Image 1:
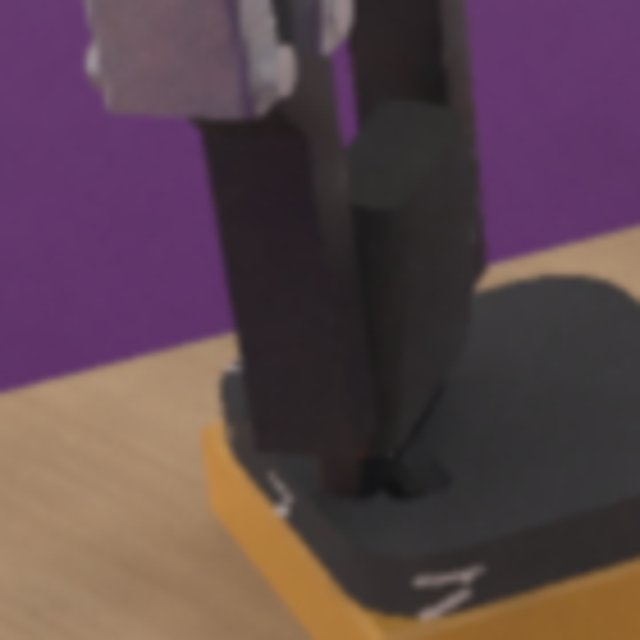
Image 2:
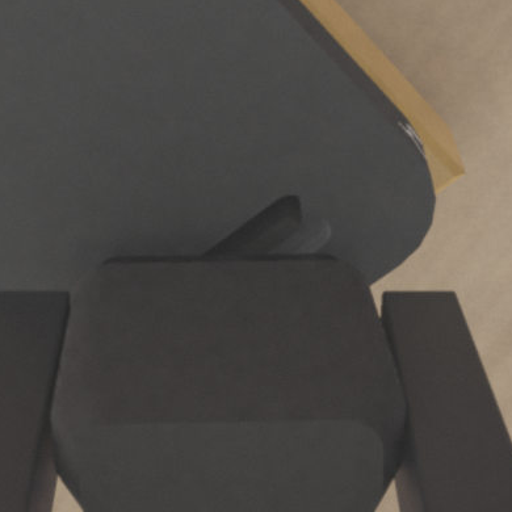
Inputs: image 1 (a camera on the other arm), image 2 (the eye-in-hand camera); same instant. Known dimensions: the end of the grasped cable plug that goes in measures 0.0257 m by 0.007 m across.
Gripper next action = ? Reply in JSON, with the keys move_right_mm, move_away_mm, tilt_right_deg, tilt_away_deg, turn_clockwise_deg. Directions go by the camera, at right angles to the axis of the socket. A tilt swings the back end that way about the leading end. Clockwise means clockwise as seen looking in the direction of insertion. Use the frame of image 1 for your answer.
{"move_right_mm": -0.1, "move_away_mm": -0.1, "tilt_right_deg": -8, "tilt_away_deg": 5, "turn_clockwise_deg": -41}
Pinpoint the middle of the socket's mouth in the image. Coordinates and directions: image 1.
(381, 445)
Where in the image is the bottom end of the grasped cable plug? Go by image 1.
(380, 436)
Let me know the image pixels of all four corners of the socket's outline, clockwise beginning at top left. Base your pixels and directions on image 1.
(306, 406), (368, 389), (460, 486), (394, 505)
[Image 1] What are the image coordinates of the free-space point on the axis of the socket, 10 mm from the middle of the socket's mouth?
(370, 361)
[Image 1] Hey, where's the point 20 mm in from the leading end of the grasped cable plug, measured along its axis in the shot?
(387, 272)
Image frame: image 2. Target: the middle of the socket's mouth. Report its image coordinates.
(221, 279)
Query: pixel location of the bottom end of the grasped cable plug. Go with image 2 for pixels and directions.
(220, 285)
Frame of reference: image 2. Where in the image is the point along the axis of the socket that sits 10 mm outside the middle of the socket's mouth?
(221, 339)
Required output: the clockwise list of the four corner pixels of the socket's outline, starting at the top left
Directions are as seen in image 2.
(107, 324), (294, 186), (339, 233), (153, 367)
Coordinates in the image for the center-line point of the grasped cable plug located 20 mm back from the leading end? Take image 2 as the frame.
(226, 384)
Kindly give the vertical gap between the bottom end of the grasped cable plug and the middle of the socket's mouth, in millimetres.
1
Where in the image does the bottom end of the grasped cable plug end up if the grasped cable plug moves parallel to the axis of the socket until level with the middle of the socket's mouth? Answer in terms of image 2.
(220, 279)
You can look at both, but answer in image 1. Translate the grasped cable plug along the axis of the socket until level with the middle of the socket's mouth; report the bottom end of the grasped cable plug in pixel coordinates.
(381, 444)
